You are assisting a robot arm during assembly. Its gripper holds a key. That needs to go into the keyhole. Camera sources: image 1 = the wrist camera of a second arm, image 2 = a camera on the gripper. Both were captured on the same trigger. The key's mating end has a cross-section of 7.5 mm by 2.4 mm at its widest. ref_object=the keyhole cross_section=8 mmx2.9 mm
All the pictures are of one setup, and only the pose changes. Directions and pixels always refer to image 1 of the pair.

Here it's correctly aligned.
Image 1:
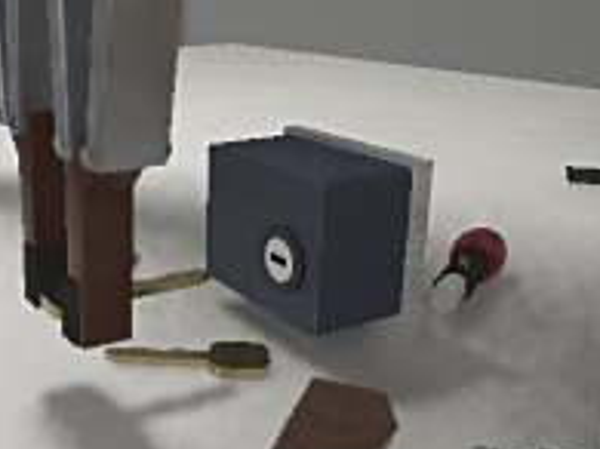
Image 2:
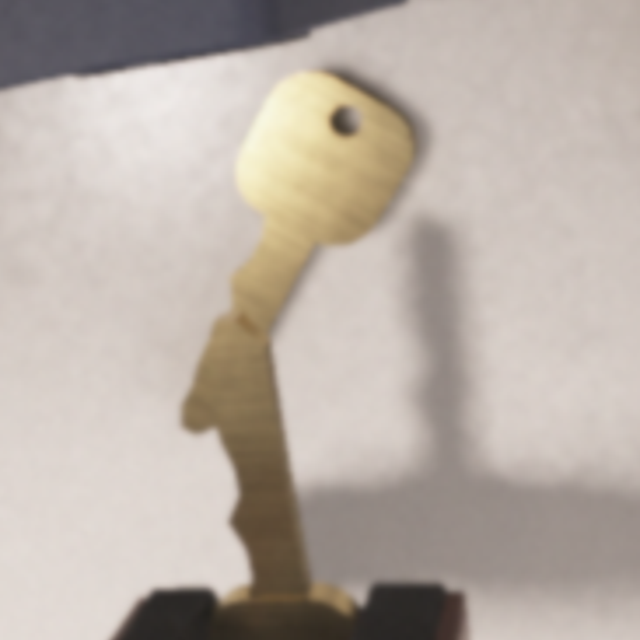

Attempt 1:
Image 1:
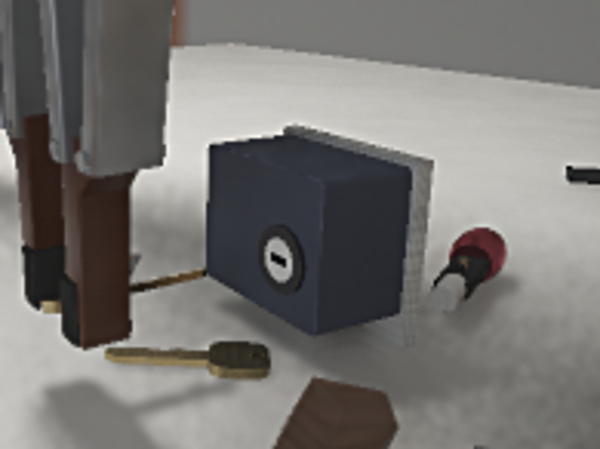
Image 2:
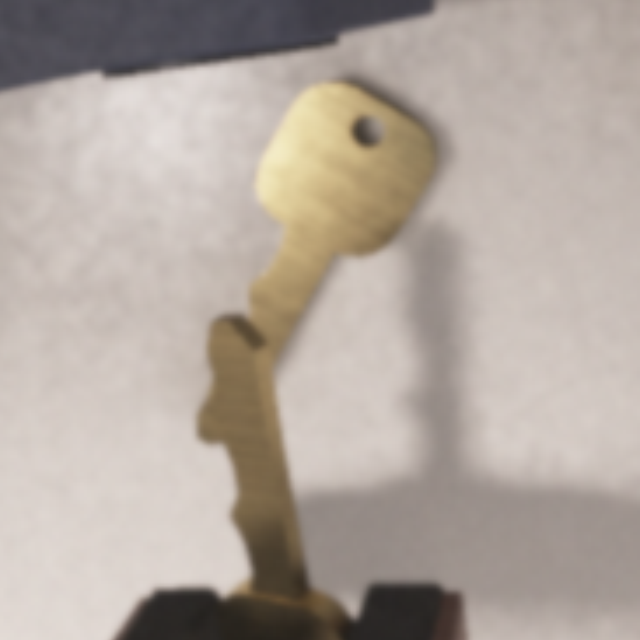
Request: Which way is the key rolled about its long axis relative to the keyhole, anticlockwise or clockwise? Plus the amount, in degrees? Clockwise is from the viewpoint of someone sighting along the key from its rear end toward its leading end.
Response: anticlockwise, 20°

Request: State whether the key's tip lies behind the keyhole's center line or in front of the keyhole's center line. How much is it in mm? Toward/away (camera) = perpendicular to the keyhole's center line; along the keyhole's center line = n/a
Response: behind, 2.1 mm
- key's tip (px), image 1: (204, 271)
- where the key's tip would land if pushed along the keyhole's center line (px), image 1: (274, 257)

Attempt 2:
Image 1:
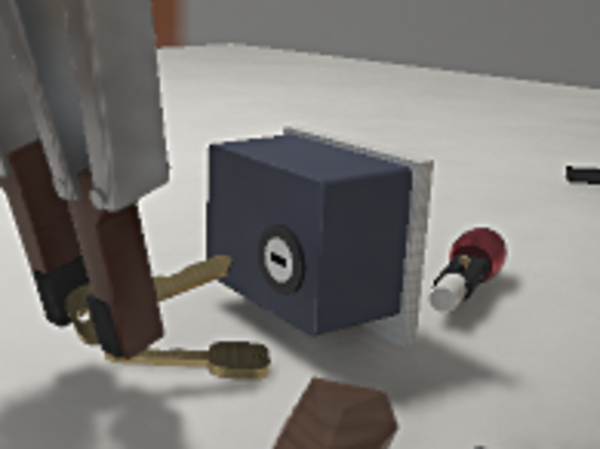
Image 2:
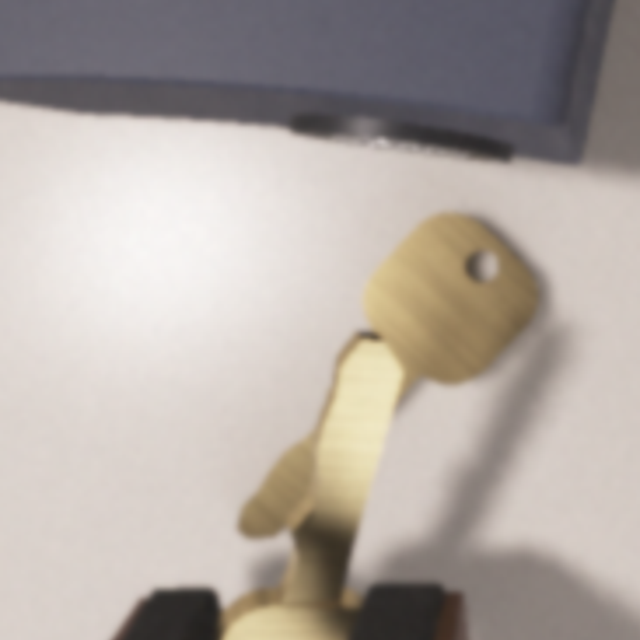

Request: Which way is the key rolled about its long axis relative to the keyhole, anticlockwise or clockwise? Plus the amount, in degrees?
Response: clockwise, 30°

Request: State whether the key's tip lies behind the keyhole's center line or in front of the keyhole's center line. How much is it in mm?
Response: in front, 2.1 mm

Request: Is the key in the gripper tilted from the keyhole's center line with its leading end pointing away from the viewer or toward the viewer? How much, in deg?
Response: toward, 15°
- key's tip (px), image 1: (229, 260)
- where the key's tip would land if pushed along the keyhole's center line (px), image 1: (280, 250)

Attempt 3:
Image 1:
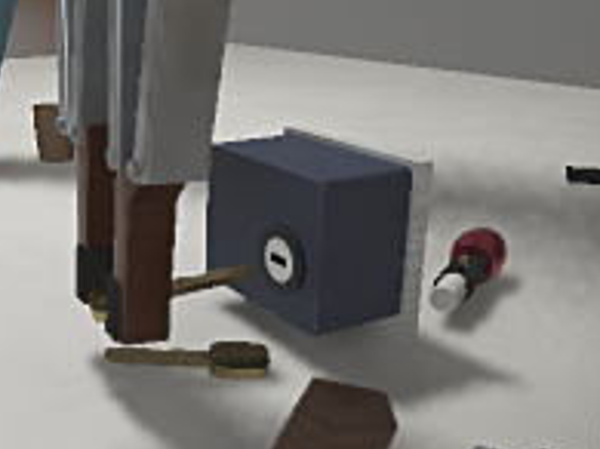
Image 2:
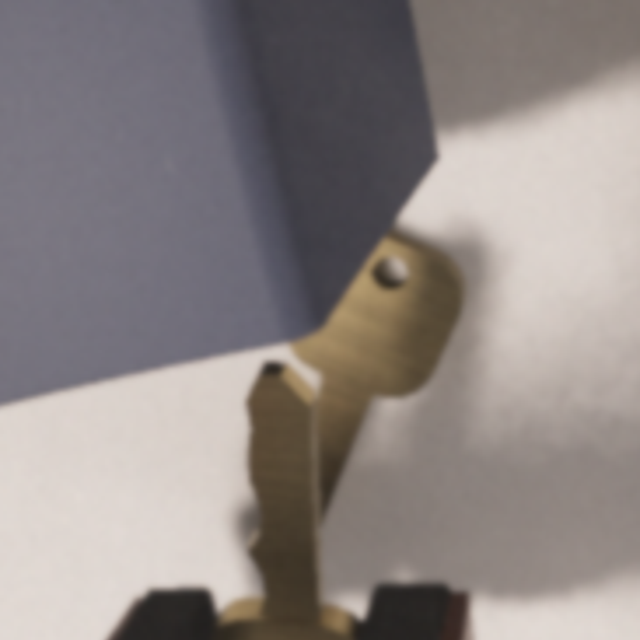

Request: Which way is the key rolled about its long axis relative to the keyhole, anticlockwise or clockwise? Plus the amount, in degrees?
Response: 0°

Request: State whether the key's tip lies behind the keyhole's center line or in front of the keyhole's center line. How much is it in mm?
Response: in front, 0.9 mm

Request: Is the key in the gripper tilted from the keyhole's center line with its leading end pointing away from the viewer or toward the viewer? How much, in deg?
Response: toward, 19°
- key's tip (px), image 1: (252, 268)
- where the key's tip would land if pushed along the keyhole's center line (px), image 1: (281, 263)
